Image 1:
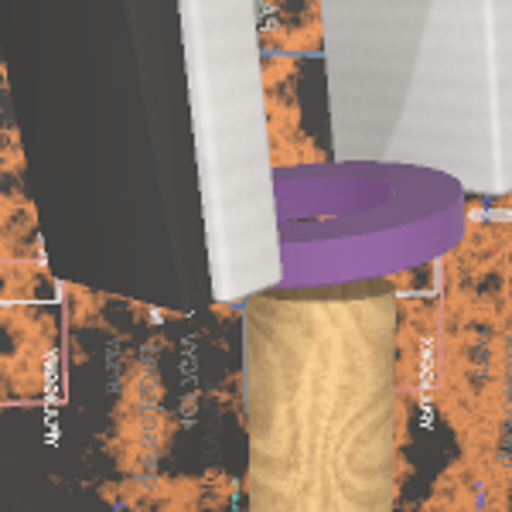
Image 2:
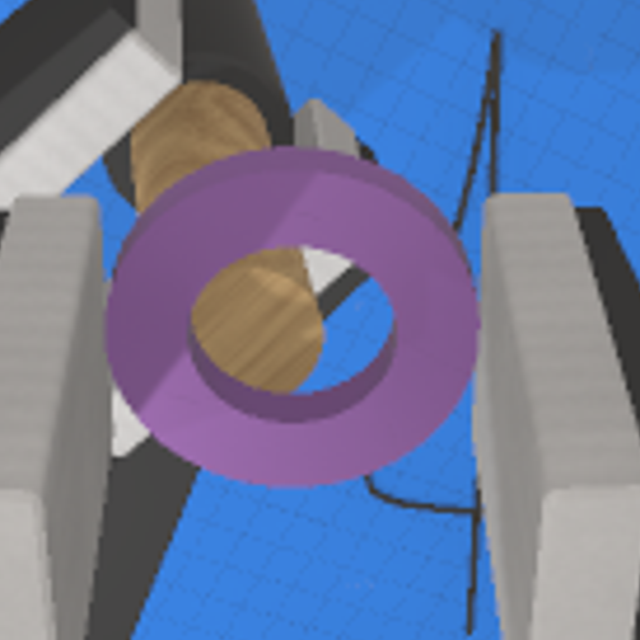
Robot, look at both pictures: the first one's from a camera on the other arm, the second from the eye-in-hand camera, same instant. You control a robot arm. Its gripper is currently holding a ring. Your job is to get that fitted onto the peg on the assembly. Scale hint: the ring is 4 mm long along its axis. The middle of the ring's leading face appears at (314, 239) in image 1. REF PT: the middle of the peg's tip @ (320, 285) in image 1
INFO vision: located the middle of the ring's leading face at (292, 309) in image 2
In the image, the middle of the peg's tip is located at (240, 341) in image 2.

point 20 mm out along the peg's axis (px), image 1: (320, 66)
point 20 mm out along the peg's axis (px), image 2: (272, 488)
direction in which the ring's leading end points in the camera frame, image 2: [0.01, -0.33, 0.94]
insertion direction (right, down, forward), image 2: [-0.13, -0.32, 0.94]
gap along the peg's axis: 3.2 mm
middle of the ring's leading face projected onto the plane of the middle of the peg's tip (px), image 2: (286, 289)
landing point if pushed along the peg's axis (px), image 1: (314, 271)
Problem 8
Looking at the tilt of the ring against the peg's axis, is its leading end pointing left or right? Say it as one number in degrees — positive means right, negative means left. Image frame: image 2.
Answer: +7.8
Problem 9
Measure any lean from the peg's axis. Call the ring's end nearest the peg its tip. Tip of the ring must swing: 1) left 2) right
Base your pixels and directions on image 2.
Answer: 1
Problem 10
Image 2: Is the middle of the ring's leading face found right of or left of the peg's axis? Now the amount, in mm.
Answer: right, 4.6 mm
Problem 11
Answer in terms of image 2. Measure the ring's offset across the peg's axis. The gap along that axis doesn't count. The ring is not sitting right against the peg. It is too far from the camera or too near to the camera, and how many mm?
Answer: Too near to the camera, by 3.8 mm.
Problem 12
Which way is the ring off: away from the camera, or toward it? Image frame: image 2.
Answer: toward
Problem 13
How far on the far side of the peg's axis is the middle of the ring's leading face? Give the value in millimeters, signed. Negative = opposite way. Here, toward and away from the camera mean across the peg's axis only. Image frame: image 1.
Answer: +5.9
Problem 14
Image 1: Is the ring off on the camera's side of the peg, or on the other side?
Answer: the other side
